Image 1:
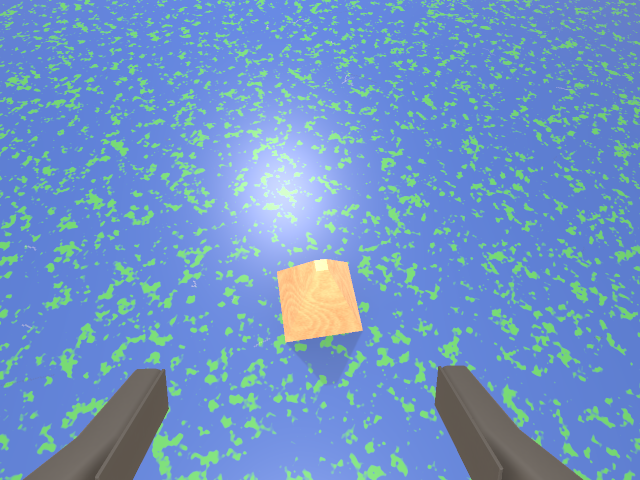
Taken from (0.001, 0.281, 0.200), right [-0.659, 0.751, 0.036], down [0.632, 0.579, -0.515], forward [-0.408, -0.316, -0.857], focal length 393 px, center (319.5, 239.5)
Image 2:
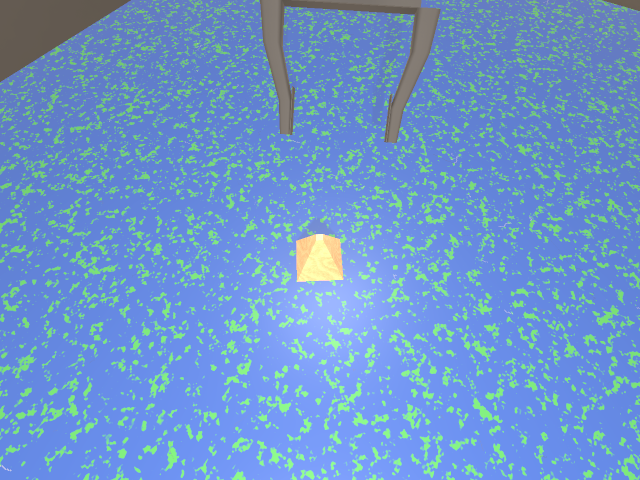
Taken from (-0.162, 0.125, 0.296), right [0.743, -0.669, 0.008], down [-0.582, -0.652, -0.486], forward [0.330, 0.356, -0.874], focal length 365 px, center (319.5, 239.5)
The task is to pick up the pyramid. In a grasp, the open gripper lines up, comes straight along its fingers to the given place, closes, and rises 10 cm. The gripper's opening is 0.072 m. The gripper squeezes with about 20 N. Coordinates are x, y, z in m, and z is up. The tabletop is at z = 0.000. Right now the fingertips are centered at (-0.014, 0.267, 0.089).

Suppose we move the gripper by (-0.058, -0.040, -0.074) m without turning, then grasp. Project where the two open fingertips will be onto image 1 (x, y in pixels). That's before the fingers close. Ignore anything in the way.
(253, 274) and (390, 273)

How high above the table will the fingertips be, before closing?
0.015 m

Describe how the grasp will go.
It's held firmly, and lifts cleanly.

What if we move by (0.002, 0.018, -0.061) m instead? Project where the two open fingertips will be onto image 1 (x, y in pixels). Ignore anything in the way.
(241, 456) and (427, 452)

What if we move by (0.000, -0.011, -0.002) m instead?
(144, 362) and (402, 359)
